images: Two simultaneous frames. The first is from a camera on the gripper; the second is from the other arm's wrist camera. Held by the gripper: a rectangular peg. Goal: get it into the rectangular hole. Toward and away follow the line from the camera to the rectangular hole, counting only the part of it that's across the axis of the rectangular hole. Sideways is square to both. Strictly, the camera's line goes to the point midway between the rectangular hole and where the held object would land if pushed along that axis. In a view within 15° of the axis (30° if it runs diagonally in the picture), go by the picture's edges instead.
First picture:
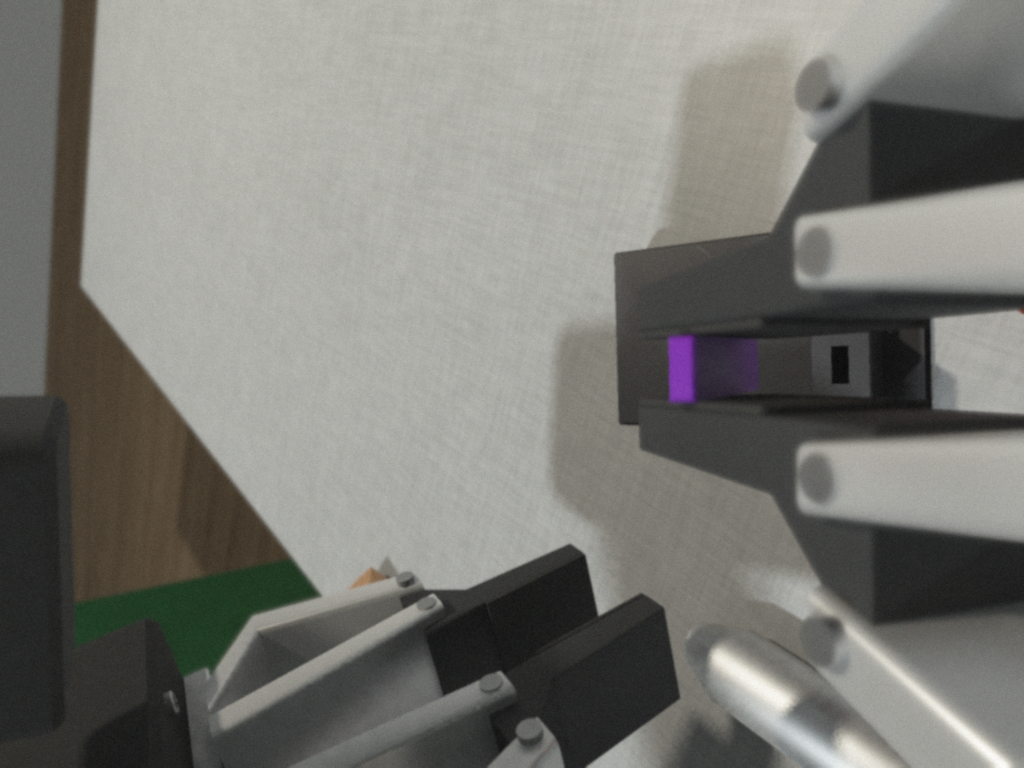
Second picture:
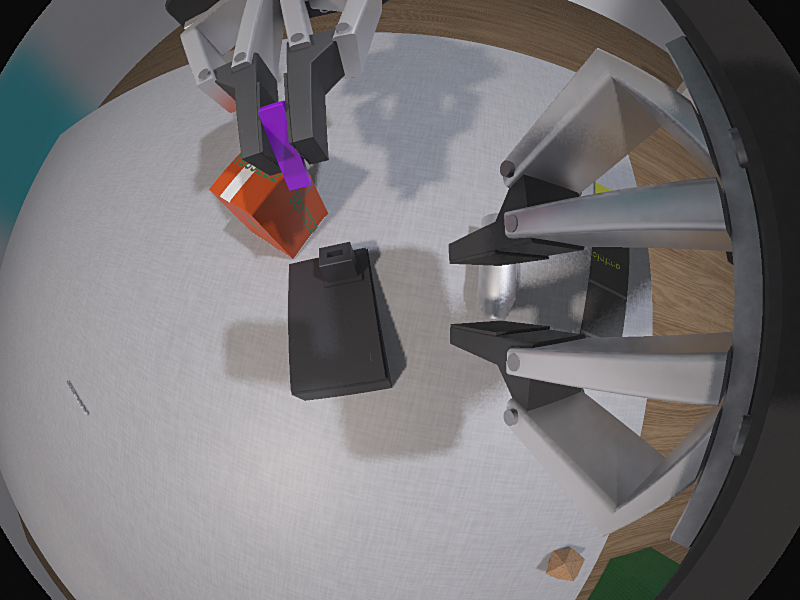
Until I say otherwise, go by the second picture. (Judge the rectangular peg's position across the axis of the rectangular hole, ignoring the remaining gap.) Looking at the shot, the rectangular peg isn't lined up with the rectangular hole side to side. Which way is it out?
Left

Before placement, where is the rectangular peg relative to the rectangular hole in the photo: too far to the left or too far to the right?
It's too far to the left.

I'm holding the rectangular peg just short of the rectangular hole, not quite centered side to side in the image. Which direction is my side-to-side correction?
Rightward.

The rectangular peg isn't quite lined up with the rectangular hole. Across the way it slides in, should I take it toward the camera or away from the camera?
away

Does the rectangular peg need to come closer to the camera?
No.

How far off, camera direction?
5 mm too close to the camera.

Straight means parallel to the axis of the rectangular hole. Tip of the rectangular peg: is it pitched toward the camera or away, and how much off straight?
Toward, 3°
